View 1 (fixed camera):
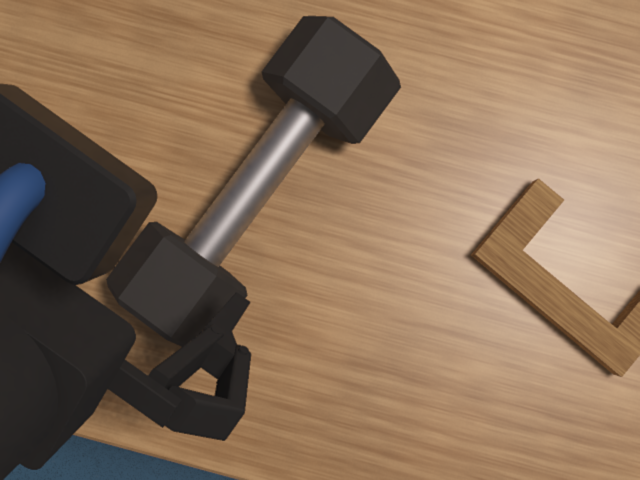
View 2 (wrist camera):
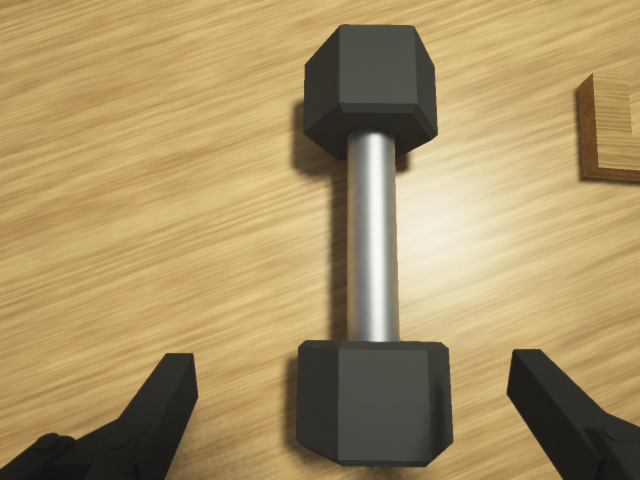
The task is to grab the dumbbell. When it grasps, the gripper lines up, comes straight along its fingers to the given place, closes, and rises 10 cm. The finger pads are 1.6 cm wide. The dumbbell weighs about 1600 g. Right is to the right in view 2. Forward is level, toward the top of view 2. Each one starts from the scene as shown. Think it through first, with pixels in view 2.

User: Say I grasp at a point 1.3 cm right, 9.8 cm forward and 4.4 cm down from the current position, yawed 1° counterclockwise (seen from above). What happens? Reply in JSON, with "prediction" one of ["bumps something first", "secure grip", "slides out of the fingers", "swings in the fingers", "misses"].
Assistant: Open fingertips: (265, 144) and (476, 139)
Their height above the table: 5.1 cm
Way in: clear.
Between the pads: nothing. They close 0.6 cm short of it.
Answer: {"prediction": "misses"}

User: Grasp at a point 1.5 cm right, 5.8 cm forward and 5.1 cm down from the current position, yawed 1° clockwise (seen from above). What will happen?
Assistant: Open fingertips: (270, 228) and (481, 230)
Their height above the table: 4.3 cm
Way in: clear.
The fingers overlap it by 0.3 cm from their tips.
They meet a corner or a slope.
That's too steep for friction to hold.
Answer: It slips out of the fingers as they lift.
